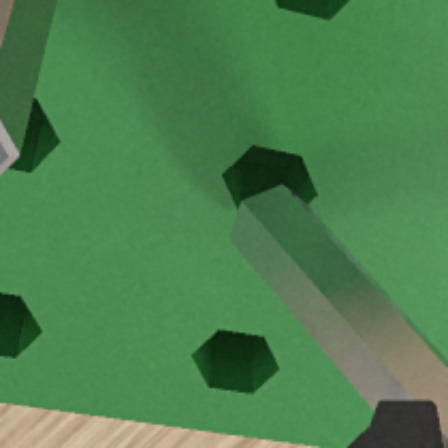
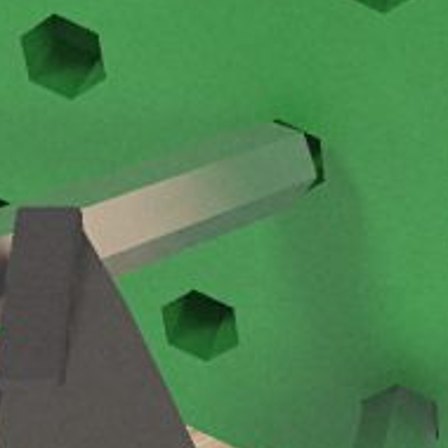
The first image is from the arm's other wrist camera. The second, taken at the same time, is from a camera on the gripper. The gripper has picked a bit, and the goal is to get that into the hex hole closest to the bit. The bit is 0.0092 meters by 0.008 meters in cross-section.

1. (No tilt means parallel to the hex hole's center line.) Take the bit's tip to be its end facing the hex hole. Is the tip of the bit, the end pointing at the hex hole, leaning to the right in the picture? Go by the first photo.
No

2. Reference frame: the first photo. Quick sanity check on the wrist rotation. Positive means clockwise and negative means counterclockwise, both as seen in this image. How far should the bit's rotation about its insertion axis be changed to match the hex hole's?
21°

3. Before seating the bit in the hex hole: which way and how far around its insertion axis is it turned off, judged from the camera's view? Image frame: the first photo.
counterclockwise 21°

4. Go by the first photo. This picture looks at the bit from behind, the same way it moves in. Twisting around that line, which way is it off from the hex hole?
Counterclockwise.

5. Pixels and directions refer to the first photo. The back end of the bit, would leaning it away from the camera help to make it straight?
No

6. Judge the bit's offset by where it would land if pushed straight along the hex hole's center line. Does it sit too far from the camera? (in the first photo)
Yes.

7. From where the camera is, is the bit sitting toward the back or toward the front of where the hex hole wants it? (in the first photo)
back

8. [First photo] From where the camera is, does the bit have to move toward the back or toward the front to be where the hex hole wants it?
front
